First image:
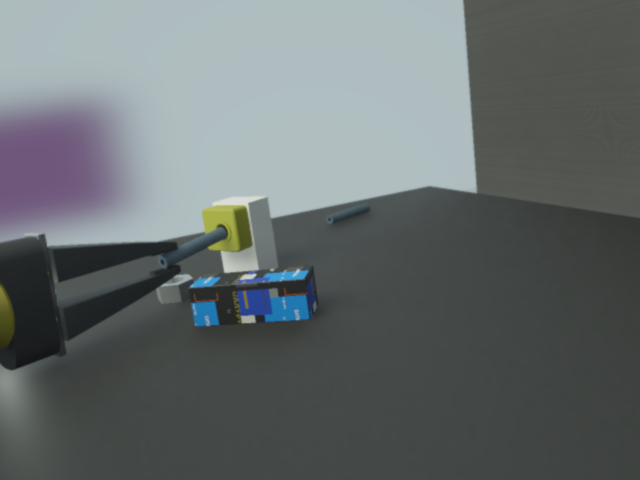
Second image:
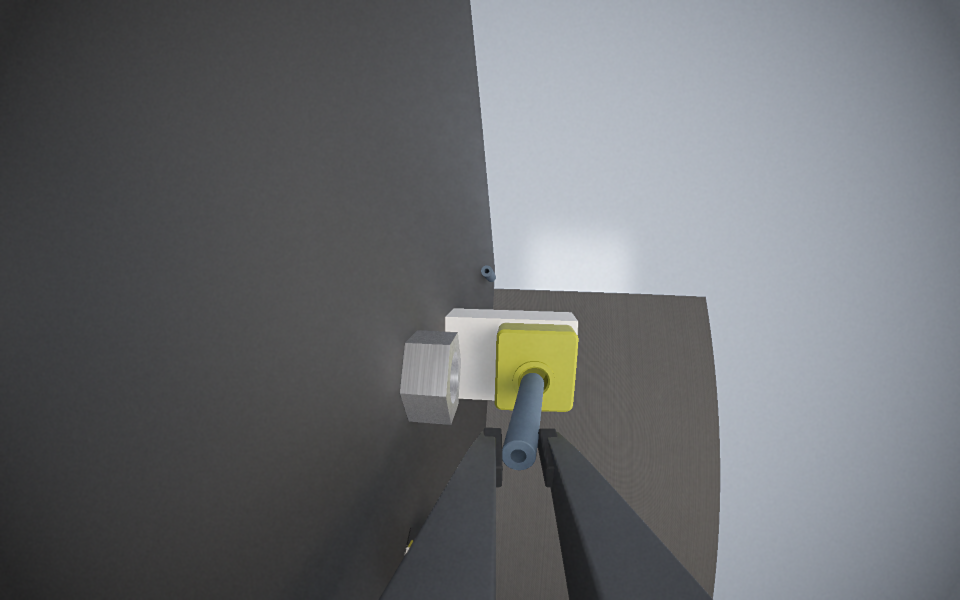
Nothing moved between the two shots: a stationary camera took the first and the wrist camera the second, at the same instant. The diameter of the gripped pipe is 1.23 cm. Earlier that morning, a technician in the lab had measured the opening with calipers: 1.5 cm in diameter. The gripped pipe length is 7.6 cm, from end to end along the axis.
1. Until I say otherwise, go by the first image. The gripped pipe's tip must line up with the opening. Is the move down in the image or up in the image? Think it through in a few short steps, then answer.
Tip at (222, 233), opening at (221, 232)
Gap along the axis ≈ 0.7 mm
Pushed straight in, it lands at (222, 232)
Its miss has a component of 1.1 px down in the image
Scale that way ≈ 1.03 px/mm
Offset = 1.1 / 1.03 = 1.1 mm
=> Up

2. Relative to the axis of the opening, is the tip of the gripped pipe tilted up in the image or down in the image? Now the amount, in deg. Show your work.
Tip at (222, 233)
50 mm back along its center line: (184, 251)
If it were straight, that would be at (183, 247)
The difference has a component of 4.7 px down in the image
At about 1.1 px/mm, that's 4.7 / 1.1 = 4.3 mm
Its back end leans asin(4.3 / 50) = 5° that way, so its tip points up in the image
=> 5 degrees up

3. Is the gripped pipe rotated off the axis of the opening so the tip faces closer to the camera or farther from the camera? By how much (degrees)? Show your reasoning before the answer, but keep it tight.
If it were straight, the gripped pipe would be seen about 48° from end-on
It's seen about 50° from end-on
Its back end leans 50 - 48 = 2° farther from the camera, so its tip points closer to the camera
=> 2 degrees closer

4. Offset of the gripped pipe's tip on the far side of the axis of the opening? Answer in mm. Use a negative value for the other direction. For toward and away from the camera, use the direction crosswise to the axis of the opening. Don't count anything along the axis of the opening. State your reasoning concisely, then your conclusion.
The first image: tip at (222, 233), opening at (221, 232)
The second image: tip at (532, 383), opening at (533, 382)
Let g be the gap along the axis, d the offset away from the first image's camera, and s the offset downward in the first image
s ≈ 1.1 mm
In the first image it looks 0.2 mm out along the axis: 0.74 g + 0.67 d = 0.2
In the second image it looks 0.9 mm out along the axis: 0.34 g - 0.93 d + 0.11 s = 0.9
Solving: g = 0.8 mm, d = -0.6 mm
=> -0.6
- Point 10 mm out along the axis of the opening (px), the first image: (214, 234)
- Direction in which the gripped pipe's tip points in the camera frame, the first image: [0.58, -0.34, 0.74]
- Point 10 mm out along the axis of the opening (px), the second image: (534, 388)
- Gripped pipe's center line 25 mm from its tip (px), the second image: (528, 401)
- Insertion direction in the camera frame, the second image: [0.09, -0.16, 0.98]
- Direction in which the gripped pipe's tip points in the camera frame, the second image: [0.17, -0.15, 0.97]
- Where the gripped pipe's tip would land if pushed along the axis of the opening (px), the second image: (532, 383)

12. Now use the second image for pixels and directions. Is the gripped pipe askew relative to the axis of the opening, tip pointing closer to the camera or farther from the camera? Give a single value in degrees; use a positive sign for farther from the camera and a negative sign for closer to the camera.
1
